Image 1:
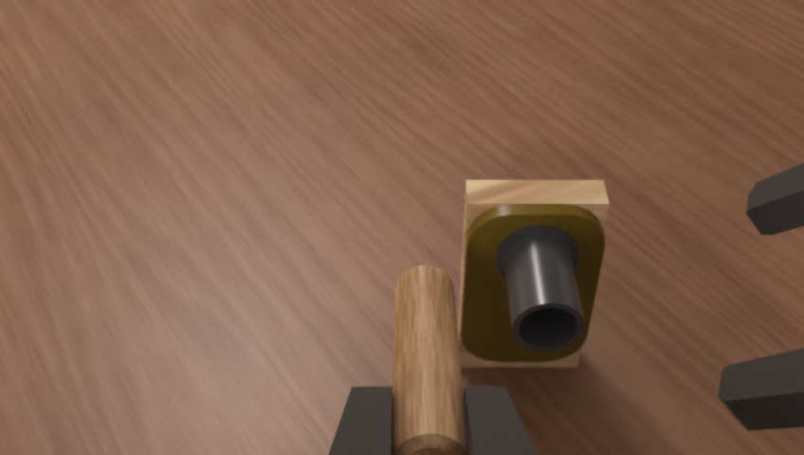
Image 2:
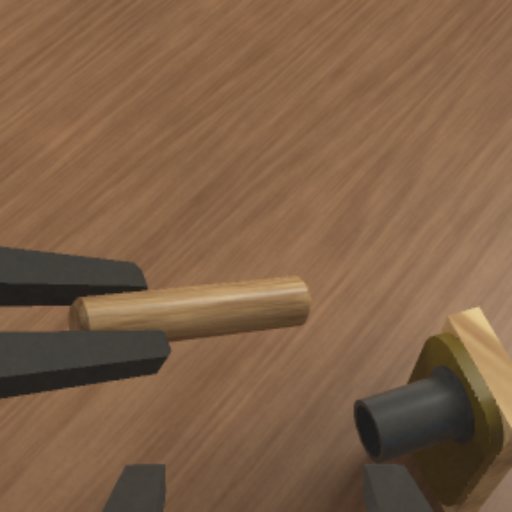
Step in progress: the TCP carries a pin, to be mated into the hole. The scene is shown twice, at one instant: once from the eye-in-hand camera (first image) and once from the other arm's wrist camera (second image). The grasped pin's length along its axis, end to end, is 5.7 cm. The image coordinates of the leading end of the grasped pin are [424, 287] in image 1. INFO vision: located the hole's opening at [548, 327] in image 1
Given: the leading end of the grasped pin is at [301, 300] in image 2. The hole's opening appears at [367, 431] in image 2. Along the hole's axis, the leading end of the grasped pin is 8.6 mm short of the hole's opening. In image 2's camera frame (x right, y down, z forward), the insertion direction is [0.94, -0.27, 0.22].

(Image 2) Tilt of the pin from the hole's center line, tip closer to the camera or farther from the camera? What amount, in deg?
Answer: 14 degrees farther
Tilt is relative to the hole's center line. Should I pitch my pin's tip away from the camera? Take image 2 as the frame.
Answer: No.
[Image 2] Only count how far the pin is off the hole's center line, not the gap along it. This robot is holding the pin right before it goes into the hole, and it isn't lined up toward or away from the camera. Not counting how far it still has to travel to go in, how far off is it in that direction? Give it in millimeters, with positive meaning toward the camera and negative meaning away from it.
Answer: +7.7 mm
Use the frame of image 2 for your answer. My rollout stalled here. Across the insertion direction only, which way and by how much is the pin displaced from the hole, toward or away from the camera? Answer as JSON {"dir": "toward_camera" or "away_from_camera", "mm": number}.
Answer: {"dir": "toward_camera", "mm": 7.7}
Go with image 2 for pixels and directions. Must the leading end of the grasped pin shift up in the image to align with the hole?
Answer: no
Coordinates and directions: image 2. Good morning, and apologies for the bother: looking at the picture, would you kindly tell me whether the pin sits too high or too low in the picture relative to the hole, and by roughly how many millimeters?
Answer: Too high, by 35.5 mm
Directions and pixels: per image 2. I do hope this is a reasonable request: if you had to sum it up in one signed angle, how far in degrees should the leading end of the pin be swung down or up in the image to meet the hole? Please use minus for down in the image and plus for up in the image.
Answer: +7°
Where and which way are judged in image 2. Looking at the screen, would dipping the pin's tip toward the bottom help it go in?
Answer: No
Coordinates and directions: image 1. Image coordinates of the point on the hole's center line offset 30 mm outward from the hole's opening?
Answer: [565, 436]
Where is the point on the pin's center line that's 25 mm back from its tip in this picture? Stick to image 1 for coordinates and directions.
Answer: [426, 355]
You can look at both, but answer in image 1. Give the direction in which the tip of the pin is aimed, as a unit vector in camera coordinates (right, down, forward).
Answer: [0.01, -0.44, 0.90]
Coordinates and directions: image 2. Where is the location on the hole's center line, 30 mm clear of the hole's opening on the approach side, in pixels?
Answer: [255, 468]
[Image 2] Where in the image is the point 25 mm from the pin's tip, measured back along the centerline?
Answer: [208, 310]
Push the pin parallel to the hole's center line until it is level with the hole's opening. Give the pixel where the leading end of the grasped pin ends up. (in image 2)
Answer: [334, 291]
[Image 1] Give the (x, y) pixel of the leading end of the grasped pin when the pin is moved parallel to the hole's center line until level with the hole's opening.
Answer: [423, 258]
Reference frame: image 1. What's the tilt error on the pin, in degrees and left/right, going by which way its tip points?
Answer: 2° left
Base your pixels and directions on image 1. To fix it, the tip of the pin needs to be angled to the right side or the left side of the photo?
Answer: It needs to be angled to the right side.
